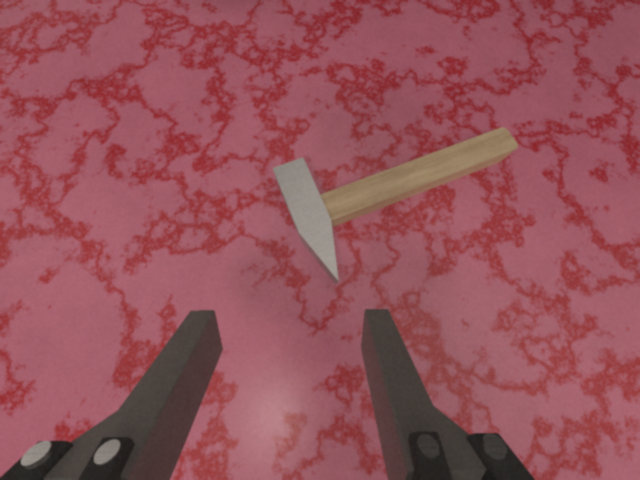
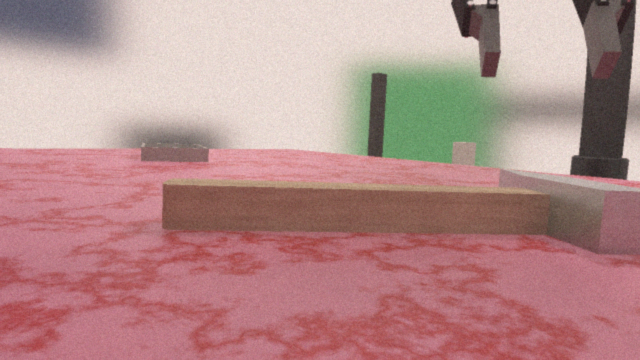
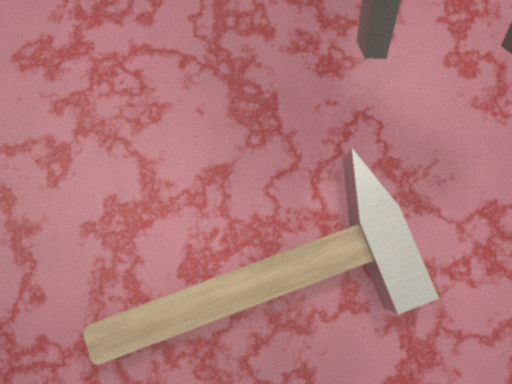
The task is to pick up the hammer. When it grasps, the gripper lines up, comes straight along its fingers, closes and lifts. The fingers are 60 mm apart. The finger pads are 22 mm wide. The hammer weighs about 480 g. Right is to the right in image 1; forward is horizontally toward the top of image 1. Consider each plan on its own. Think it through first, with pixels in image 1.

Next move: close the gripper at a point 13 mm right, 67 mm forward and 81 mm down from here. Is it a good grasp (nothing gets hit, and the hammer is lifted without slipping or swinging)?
Open fingertips: (280, 232) and (356, 232)
Their height above the table: 14 mm
Way in: clear.
The fingers overlap it by 25 mm from their tips.
Width at the pads: 32 mm
Once gripped, the pads press on it about 5° from head-on.
Weight: about 480 g
Center of mass: (319, 208)
The pads can hold that.
Answer: Yes.

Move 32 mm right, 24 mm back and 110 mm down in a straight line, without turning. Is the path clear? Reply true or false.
Path of the gripper's tip: (291, 330) to (342, 349)
Height above the table: 95 mm to -16 mm
After 94 mm, a finger hits the table at (283, 358).
Answer: false

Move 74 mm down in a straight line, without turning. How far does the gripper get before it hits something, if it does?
Path of the gripper's tip: (291, 330) to (300, 321)
Height above the table: 95 mm to 21 mm
Nothing is in the way.
Answer: All the way

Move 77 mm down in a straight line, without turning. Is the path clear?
Path of the gripper's tip: (291, 330) to (301, 321)
Height above the table: 95 mm to 18 mm
Nothing is in the way.
Answer: Yes.

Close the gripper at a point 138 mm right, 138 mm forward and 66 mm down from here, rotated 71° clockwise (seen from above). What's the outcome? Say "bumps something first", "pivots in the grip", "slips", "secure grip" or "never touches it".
Open fingertips: (455, 116) and (489, 176)
Their height above the table: 28 mm
Way in: clear.
Between the pads: nothing. They close 2 mm short of it.
Answer: never touches it

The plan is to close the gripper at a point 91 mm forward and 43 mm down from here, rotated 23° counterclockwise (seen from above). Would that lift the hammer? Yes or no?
Open fingertips: (259, 198) and (341, 166)
Their height above the table: 52 mm
Way in: clear.
Between the pads: nothing. They close 24 mm short of it.
Answer: No

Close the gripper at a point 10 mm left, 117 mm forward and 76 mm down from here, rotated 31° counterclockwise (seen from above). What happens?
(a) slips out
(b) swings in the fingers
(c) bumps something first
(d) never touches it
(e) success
Open fingertips: (259, 190) and (322, 157)
Their height above the table: 18 mm
Way in: clear.
The fingers overlap it by 19 mm from their tips.
Width at the pads: 30 mm
Once gripped, the pads press on it head-on.
Weight: about 480 g
Center of mass: (319, 208)
The pads can hold that.
Answer: e

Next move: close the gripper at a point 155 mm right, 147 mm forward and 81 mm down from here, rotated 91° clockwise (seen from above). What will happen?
Open fingertips: (483, 177) and (473, 118)
Their height above the table: 13 mm
Way in: clear.
The fingers overlap it by 18 mm from their tips.
Width at the pads: 38 mm
Once gripped, the pads press on it about 30° from head-on.
Weight: about 480 g
Center of mass: (319, 208)
That's more twist than the pads can resist.
Answer: It swings in the fingers, since they grip too far from its center of mass.
